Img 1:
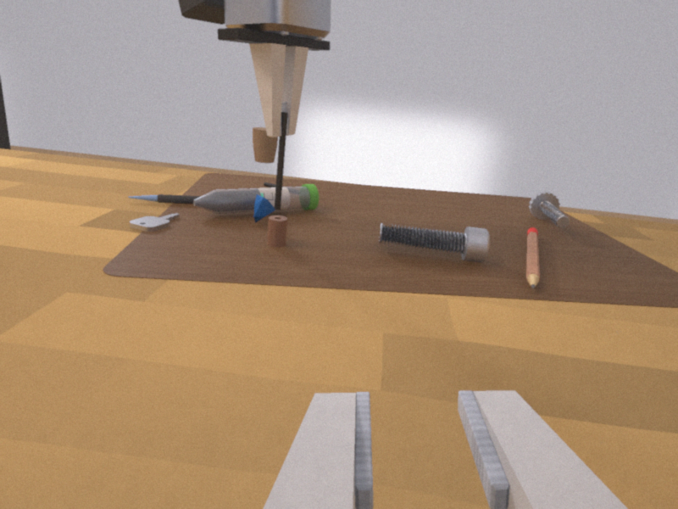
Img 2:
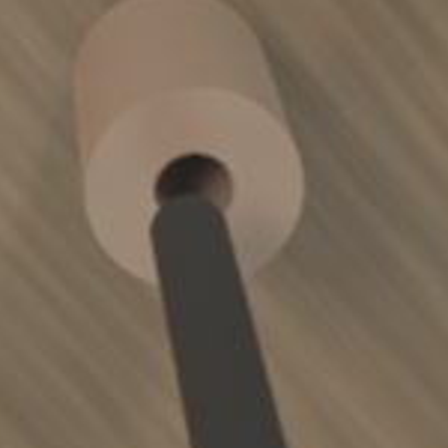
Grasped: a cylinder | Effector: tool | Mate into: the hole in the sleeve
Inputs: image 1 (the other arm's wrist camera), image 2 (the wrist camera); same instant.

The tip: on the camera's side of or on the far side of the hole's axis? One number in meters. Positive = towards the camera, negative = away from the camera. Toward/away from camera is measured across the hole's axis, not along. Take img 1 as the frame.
0.000
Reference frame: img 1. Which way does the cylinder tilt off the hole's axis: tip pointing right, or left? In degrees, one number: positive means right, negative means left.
-1
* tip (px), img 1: (277, 209)
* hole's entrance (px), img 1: (278, 218)
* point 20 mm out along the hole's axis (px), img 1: (279, 190)
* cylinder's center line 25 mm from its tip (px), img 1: (279, 174)
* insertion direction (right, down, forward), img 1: [-0.09, 0.94, 0.33]
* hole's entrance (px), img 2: (194, 190)
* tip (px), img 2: (188, 230)
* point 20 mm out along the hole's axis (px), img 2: (226, 337)
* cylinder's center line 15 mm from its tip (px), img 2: (216, 353)
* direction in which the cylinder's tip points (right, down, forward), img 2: [-0.02, -0.36, 0.93]
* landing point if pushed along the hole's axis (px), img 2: (179, 186)
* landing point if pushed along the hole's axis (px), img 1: (276, 218)
